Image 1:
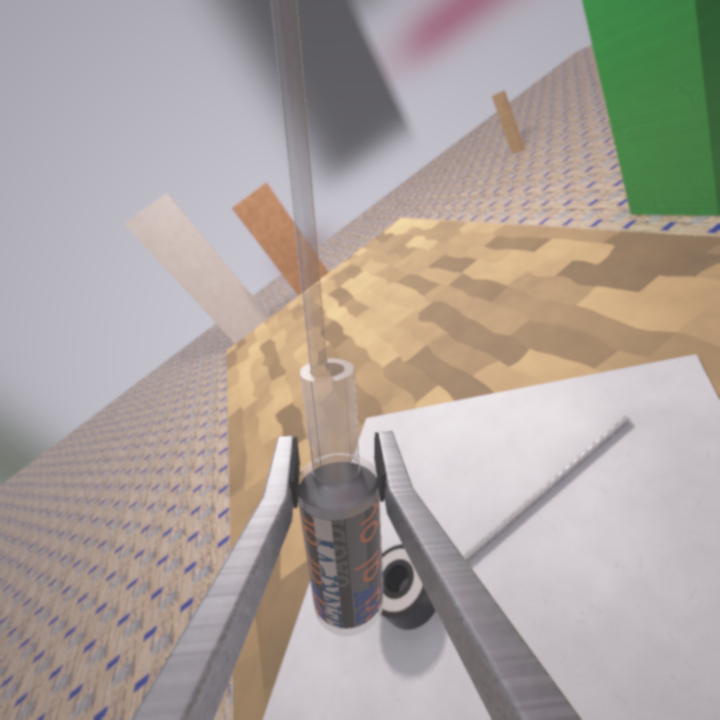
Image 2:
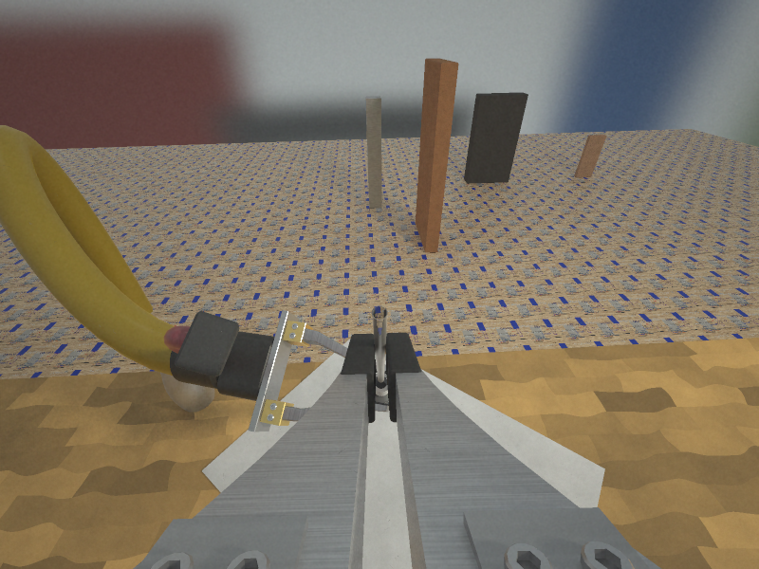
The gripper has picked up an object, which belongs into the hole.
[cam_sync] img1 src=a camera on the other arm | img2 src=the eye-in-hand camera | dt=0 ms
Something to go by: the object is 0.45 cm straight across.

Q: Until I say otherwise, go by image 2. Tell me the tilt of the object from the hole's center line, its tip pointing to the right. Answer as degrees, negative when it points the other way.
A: 0

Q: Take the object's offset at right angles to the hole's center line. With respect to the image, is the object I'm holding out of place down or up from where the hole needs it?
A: up

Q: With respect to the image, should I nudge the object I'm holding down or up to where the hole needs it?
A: down

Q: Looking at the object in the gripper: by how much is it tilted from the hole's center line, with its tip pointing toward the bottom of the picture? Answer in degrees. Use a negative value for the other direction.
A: 0

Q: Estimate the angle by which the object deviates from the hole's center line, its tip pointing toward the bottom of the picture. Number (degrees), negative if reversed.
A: 0
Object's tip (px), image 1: (319, 370)
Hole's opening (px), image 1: (327, 369)
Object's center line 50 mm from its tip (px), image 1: (297, 138)
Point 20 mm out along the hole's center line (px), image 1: (319, 290)
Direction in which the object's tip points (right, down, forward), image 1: [0.04, 0.91, 0.41]
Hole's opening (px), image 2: (381, 382)
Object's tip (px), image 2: (380, 379)
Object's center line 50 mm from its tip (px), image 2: (380, 367)
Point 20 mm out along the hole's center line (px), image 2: (380, 378)
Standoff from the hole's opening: 0.2 mm
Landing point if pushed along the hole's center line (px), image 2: (380, 379)
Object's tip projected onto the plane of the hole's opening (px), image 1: (319, 371)
